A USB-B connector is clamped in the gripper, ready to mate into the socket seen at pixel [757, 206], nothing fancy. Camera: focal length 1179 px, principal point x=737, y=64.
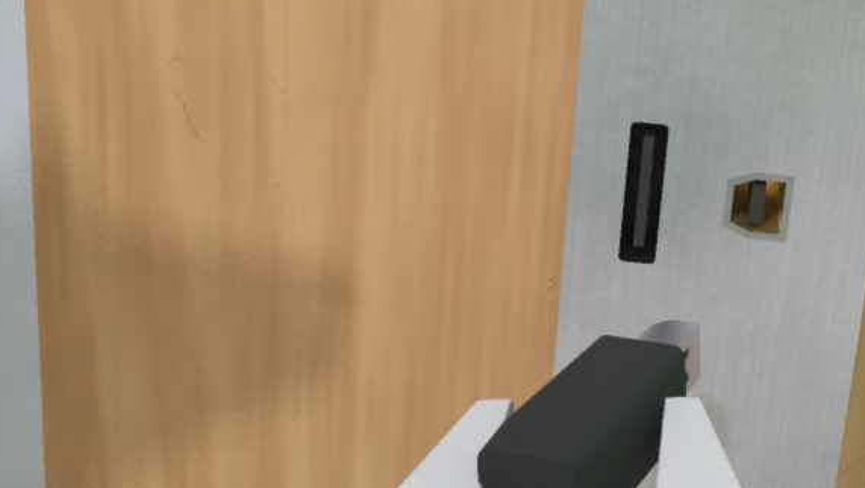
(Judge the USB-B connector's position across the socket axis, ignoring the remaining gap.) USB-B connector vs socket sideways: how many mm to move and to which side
12 mm, right
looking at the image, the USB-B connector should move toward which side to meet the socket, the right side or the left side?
the right side
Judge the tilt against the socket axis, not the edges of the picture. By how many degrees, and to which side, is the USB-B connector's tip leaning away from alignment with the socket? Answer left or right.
20 degrees, right
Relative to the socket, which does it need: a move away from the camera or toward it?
toward
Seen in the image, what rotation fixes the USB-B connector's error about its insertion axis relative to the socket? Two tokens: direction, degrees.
clockwise 7
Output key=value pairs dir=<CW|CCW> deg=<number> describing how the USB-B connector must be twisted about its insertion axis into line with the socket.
dir=CW deg=7
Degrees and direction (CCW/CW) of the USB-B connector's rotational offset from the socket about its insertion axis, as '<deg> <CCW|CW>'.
7 CCW
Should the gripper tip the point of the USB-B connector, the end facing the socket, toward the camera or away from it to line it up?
Toward the camera
